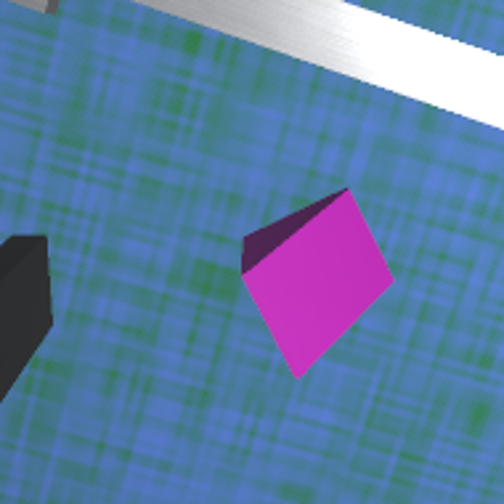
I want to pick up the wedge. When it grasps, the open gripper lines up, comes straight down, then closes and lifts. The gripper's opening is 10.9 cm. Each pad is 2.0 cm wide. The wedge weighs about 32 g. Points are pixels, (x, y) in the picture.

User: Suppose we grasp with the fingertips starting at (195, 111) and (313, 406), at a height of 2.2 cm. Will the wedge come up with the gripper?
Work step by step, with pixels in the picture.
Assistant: Way in: clear.
The fingers overlap it by 1.8 cm from their tips.
Width at the pads: 3.7 cm
Once gripped, the pads press on it head-on.
Weight: about 32 g
Center of mass: (305, 278), 1.2 cm horizontally from the middle of where it's gripped
The pads can hold that.
Answer: Yes.
